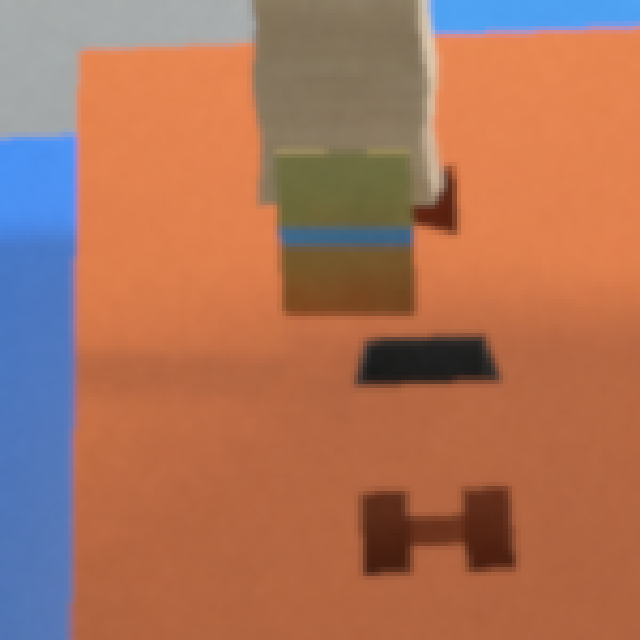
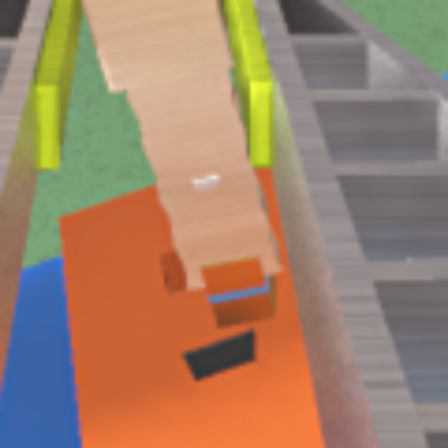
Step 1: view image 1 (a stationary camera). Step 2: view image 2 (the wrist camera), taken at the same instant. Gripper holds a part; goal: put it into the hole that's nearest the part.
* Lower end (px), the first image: x=355, y=305
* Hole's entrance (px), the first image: x=426, y=359
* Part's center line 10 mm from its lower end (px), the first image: x=347, y=128
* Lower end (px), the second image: x=245, y=306
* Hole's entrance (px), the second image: x=221, y=355
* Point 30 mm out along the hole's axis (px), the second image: x=141, y=104
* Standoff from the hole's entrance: 4 mm
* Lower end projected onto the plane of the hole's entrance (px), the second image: x=255, y=339
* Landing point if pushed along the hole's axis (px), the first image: x=357, y=369
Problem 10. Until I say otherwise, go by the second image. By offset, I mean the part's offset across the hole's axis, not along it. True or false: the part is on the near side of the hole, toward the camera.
False
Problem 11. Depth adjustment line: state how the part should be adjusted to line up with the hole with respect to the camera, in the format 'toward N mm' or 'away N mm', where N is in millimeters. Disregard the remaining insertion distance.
toward 1 mm
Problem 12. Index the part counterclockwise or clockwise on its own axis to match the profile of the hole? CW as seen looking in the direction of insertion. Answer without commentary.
Counterclockwise
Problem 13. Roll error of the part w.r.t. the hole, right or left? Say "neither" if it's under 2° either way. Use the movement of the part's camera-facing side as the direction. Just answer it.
Left
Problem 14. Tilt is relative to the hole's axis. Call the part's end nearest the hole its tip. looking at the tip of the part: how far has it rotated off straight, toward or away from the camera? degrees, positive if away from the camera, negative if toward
+15°
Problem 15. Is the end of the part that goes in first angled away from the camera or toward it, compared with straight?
away
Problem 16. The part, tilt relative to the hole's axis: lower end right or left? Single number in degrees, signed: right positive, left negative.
-1
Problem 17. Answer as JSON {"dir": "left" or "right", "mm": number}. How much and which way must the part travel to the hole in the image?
{"dir": "left", "mm": 4}
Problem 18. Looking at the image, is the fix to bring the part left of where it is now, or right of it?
The fix is to bring it left.
